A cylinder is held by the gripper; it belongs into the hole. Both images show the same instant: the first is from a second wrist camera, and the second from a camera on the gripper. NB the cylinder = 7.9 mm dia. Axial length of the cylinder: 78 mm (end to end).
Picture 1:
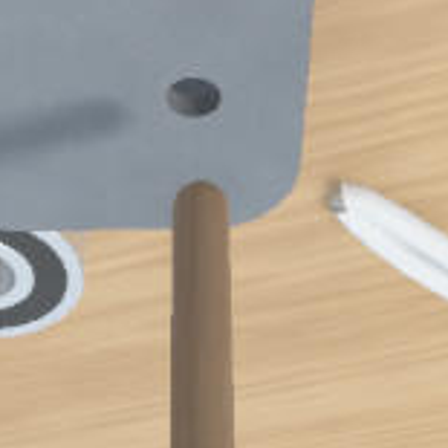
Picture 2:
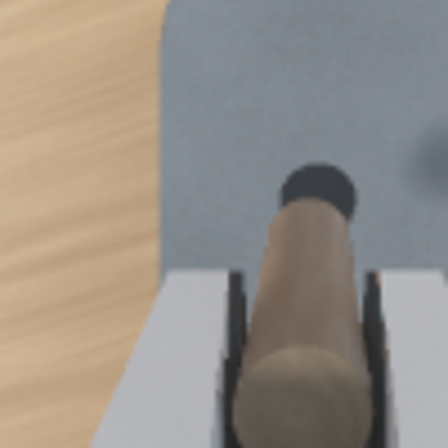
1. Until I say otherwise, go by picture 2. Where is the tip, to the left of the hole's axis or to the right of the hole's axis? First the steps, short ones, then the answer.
Tip at [309, 233], hole at [318, 201]
Gap along the axis ≈ 19.2 mm
Pushed straight in, it lands at [308, 208]
Its miss has a component of 9.7 px to the left
Scale that way ≈ 9.25 px/mm
Offset = 9.7 / 9.25 = 1.0 mm
Answer: Left
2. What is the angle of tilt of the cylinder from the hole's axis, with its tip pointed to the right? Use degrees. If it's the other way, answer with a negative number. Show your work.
Tip at [309, 233]
50 mm back along its center line: [306, 324]
If it were straight, that would be at [310, 331]
The difference has a component of 4.8 px to the left
At about 14.02 px/mm, that's 4.8 / 14.02 = 0.3 mm
Its back end leans asin(0.3 / 50) = 0° that way
Answer: 0
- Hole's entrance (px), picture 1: [193, 97]
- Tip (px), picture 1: [200, 187]
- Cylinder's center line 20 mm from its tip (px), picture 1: [201, 302]
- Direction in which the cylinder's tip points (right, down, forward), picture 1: [0.01, -0.83, 0.56]
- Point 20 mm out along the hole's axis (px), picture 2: [319, 226]
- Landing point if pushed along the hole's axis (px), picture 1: [200, 93]
